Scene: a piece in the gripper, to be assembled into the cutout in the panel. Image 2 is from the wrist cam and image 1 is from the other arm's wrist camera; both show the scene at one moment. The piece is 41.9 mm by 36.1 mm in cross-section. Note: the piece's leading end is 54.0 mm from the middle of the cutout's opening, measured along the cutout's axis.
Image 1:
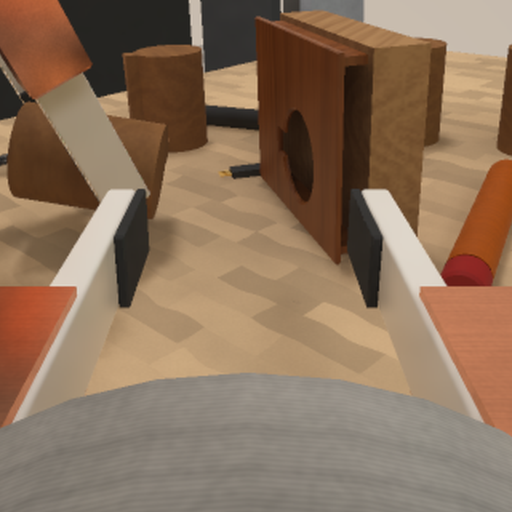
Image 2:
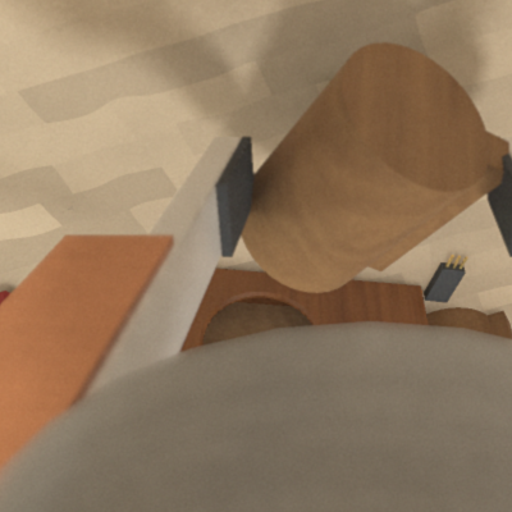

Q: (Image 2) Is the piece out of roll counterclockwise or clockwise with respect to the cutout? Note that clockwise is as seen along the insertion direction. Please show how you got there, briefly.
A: Across its leading end, its midline runs from (227, 196) to (373, 253)
Matched to the cutout, that would run from (226, 203) to (373, 246)
So it's rolled about 6° clockwise
Final answer: Clockwise
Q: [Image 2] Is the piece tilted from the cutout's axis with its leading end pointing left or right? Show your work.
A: Leading end at (303, 226)
50 mm back along its center line: (415, 117)
If it were straight, that would be at (349, 66)
The difference has a component of 76.7 px right
At about 4.86 px/mm, that's 76.7 / 4.86 = 15.8 mm
Its tail end leans asin(15.8 / 50) = 18° that way, so its leading end points left
Final answer: Left
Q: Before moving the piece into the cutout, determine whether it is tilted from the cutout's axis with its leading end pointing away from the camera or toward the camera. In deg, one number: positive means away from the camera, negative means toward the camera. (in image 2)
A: 8
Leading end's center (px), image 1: (159, 172)
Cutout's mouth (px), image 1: (296, 156)
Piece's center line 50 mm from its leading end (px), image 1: (27, 150)
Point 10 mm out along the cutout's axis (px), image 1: (272, 159)
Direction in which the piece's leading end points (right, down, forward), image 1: [0.99, 0.16, 0.05]
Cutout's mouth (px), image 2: (263, 342)
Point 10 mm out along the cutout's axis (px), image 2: (269, 324)
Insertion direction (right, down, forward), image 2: [-0.25, 0.71, 0.66]
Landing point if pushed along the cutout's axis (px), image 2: (270, 342)
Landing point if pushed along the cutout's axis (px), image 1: (295, 155)
